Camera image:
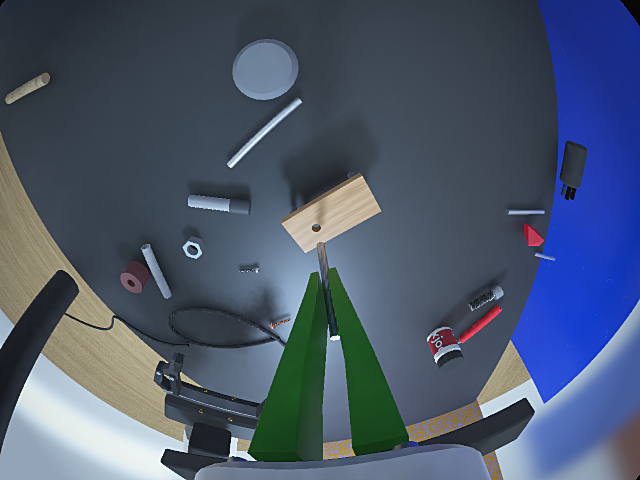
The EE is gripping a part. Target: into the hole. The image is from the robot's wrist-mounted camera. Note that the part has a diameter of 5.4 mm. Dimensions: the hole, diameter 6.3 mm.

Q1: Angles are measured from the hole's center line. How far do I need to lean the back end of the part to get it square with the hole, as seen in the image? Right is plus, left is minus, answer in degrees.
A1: -2°
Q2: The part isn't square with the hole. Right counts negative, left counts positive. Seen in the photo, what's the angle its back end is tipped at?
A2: -2°
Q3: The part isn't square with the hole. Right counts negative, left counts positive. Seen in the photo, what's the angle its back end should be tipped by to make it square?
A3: 2°
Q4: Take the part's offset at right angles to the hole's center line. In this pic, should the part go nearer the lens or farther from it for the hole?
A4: Nearer
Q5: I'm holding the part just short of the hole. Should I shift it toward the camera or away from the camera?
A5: I should shift it toward the camera.
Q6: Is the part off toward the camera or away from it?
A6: away
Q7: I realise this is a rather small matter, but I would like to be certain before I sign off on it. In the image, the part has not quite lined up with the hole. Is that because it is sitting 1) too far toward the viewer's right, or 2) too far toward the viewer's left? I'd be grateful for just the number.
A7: 1
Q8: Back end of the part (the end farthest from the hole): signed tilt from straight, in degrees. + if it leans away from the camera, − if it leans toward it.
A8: 11°
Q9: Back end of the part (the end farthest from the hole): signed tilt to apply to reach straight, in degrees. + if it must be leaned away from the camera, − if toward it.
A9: -11°
